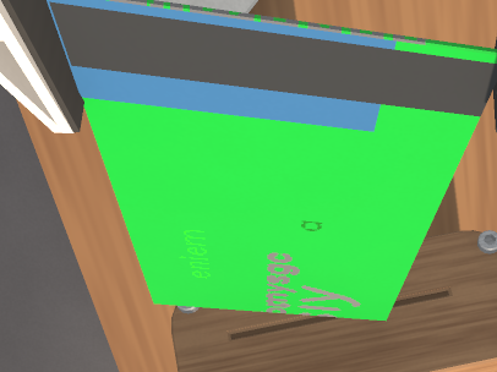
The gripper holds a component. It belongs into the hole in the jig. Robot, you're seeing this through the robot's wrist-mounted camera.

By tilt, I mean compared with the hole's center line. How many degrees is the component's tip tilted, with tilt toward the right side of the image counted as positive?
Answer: -8°
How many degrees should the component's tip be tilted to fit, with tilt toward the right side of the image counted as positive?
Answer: 8°
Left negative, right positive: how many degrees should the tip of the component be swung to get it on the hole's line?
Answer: 8°
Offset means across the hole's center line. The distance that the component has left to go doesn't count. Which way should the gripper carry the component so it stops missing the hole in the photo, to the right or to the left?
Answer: It should carry it to the right.
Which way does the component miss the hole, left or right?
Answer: left
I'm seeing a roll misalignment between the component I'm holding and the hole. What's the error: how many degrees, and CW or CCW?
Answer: 13° CW
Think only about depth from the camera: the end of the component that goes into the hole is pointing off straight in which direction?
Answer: Away from the camera
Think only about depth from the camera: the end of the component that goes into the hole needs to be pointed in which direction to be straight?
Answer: Toward the camera
